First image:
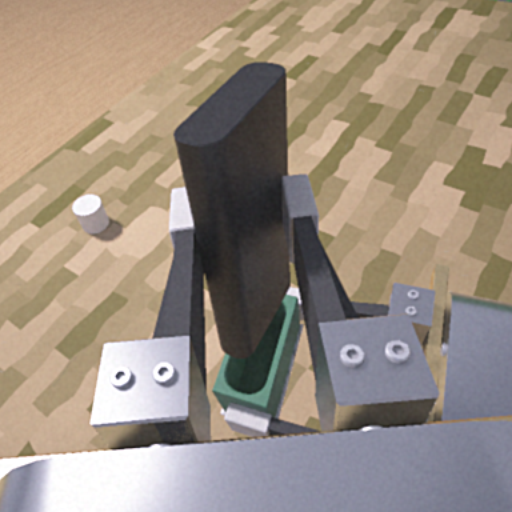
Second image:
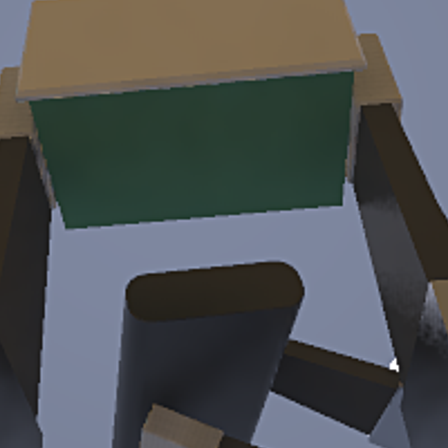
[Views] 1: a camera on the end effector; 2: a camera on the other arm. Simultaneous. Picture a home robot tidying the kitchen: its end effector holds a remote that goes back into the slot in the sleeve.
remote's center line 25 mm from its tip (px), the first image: (252, 267)
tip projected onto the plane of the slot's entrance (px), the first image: (264, 346)
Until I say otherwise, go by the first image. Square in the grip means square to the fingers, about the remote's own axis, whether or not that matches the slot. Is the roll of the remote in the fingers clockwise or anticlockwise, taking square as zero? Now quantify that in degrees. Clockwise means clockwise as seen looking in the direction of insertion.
32 deg clockwise
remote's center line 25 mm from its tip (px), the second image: (202, 350)
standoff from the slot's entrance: 32.5 mm
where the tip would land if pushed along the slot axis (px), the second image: (207, 187)
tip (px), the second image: (216, 289)
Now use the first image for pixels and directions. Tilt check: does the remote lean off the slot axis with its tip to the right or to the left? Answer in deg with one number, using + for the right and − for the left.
-4
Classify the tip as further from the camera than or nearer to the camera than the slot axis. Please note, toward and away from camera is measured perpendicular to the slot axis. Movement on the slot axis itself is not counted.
nearer
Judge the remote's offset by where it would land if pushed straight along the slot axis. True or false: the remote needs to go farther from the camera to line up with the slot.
True
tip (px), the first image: (257, 312)
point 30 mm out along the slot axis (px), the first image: (248, 310)
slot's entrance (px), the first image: (256, 341)
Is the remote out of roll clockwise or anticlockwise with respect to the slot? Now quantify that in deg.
9 deg clockwise
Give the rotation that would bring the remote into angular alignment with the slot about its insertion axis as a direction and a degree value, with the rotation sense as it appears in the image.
anticlockwise 9 deg
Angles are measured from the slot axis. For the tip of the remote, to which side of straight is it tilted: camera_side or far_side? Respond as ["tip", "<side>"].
["tip", "camera_side"]
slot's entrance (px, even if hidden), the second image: (199, 173)
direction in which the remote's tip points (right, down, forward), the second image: [0.10, -0.72, -0.69]
